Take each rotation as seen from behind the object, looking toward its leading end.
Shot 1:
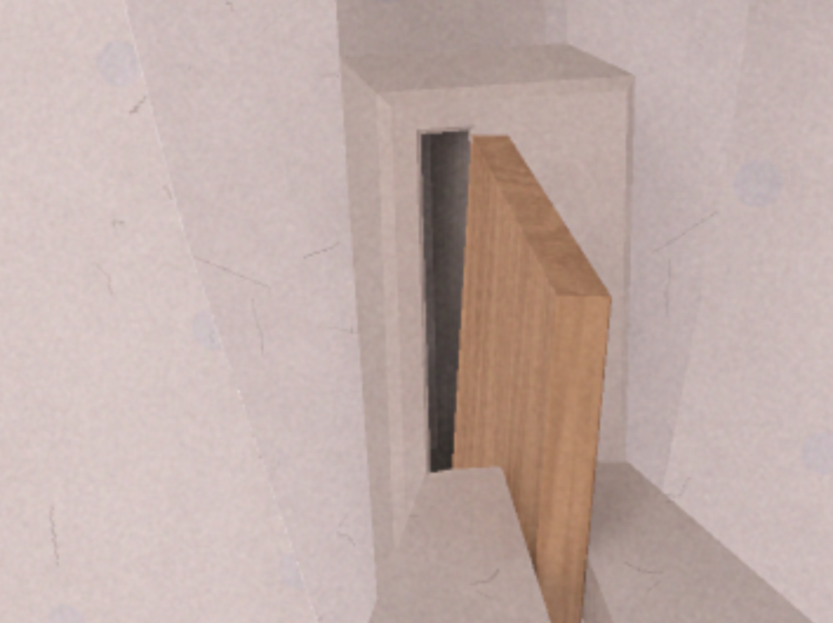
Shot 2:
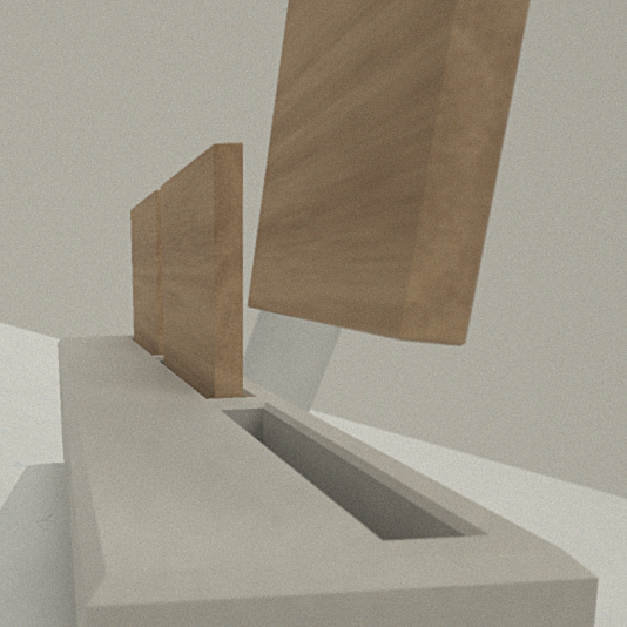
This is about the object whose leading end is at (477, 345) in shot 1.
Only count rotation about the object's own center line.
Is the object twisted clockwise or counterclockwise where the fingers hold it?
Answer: Clockwise
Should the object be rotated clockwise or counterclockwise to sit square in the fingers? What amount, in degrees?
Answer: Counterclockwise, 4 deg
